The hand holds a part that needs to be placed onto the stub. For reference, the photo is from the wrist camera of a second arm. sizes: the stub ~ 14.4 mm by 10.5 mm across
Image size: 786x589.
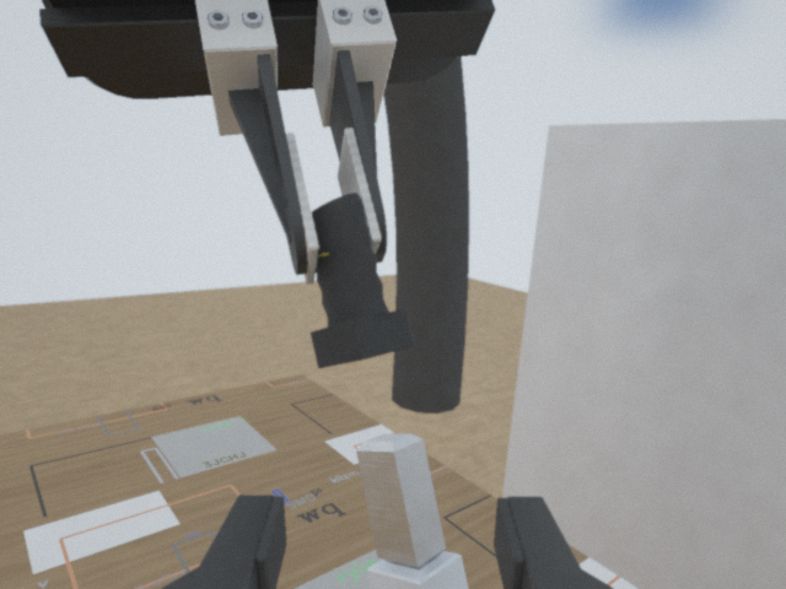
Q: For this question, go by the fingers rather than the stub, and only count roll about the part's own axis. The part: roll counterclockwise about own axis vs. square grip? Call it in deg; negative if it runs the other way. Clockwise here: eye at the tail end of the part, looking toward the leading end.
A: 26

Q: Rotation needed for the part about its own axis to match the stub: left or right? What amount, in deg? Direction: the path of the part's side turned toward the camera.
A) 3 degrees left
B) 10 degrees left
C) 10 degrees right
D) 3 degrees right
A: D

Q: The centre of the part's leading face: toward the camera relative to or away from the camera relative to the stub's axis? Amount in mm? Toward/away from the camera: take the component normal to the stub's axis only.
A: 11.2 mm toward

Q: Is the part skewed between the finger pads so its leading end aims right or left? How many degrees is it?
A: 3 degrees right

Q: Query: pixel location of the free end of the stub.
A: (387, 437)

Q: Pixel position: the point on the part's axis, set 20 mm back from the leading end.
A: (346, 276)

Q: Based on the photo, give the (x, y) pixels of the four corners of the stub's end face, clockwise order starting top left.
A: (364, 441), (383, 433), (410, 433), (392, 441)

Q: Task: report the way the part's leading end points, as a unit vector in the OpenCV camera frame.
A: [0.23, 0.97, -0.08]

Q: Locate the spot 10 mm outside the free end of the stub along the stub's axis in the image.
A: (379, 398)

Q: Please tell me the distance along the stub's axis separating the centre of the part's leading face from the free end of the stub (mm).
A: 21.5

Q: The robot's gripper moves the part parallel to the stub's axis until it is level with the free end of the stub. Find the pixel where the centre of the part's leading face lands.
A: (384, 447)

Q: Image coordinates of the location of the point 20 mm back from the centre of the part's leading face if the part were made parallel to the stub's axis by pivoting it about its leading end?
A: (349, 275)
